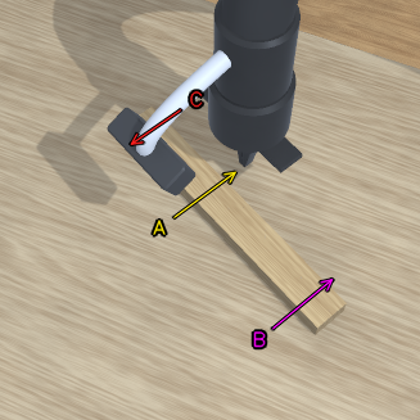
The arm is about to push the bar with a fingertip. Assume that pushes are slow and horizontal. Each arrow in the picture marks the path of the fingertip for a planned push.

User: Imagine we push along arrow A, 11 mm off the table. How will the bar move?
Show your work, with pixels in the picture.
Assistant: The push goes from (174, 217) to (235, 172).
In the picture, it goes mostly right.
The center of mass is at (228, 213).
The push's line passes above the center of mass.
Pushing right, above the center of mass, turns it clockwise.
Answer: It slides, and turns clockwise by about 25° (seen from above).
